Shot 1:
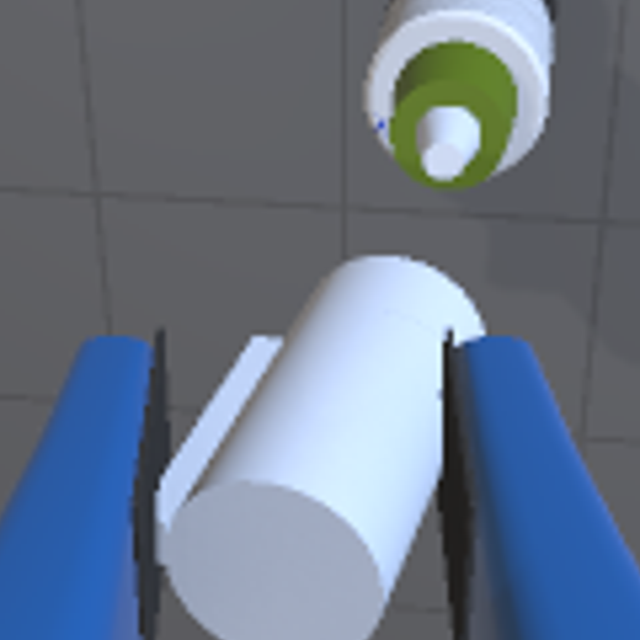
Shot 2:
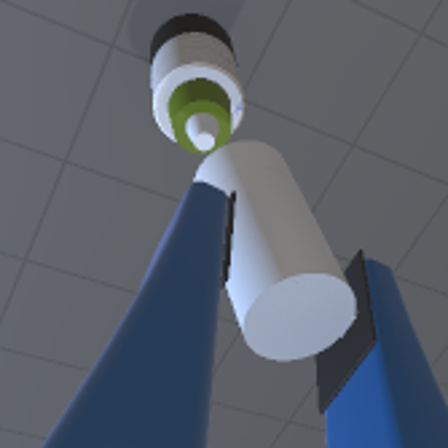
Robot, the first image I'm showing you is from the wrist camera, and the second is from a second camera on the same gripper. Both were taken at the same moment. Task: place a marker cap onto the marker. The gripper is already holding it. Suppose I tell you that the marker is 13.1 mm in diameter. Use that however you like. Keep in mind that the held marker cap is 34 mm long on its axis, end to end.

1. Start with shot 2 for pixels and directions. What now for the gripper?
Tilt the marker cap's rear end 7.4° left and 4.5° toward the camera, pivoting on its leading end. Move the marker cap 5.3 mm left and 4.1 mm away from the camera. Then slide it straight on.
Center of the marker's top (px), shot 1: (443, 161)
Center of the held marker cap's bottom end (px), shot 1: (395, 338)
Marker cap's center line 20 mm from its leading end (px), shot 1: (329, 464)
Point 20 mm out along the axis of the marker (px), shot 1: (424, 257)
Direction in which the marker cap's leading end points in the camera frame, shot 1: [0.30, -0.55, 0.78]
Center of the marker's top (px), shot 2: (204, 142)
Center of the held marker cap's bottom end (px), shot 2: (240, 181)
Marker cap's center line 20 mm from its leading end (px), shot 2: (272, 254)
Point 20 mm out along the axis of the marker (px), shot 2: (212, 196)
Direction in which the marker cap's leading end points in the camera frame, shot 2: [-0.27, -0.64, 0.72]
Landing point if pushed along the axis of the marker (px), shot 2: (228, 118)
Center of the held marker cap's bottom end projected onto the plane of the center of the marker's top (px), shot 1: (420, 219)
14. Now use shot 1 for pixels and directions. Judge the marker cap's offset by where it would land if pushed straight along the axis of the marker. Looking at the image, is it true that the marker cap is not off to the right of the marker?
Yes
